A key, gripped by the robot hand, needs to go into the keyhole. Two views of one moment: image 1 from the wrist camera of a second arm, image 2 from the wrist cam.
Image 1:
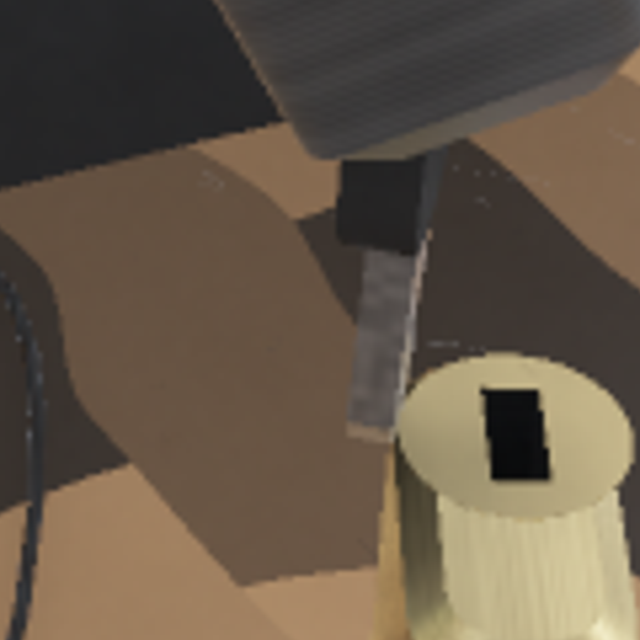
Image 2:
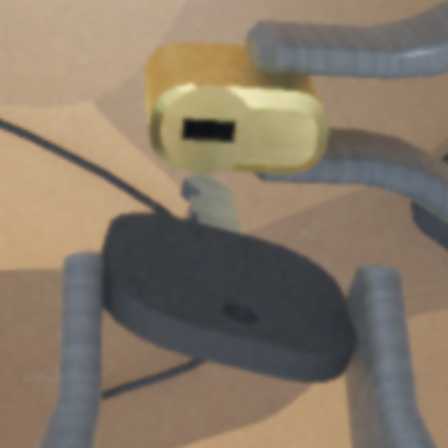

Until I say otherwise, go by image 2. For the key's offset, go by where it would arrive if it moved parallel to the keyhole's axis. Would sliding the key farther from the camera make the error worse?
Yes
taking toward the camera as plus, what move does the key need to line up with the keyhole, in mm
+7 mm
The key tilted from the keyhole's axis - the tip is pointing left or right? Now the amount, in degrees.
Left, 1°
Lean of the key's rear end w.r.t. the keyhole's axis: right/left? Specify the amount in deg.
Right, 1°
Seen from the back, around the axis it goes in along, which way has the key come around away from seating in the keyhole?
Clockwise
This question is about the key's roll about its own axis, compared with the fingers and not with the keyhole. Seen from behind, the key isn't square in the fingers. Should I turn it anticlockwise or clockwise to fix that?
anticlockwise
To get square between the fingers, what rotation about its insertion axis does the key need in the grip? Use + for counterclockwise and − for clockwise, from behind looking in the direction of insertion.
13°
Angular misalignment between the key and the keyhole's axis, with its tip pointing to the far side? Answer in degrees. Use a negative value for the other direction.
2
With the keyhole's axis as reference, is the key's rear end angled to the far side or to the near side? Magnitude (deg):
Near side, 2°
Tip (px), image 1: (373,427)
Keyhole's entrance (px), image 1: (516,434)
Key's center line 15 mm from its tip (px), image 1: (404,200)
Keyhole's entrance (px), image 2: (208,130)
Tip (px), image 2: (202,183)
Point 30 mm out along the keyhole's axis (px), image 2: (230,230)
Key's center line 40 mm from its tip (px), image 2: (233,325)
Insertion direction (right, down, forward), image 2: [0.01, -0.54, 0.84]
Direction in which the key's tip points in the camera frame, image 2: [0.01, -0.51, 0.86]
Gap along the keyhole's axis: 0.000 m
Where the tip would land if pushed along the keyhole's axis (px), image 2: (202,182)
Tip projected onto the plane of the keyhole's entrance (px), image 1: (373,430)
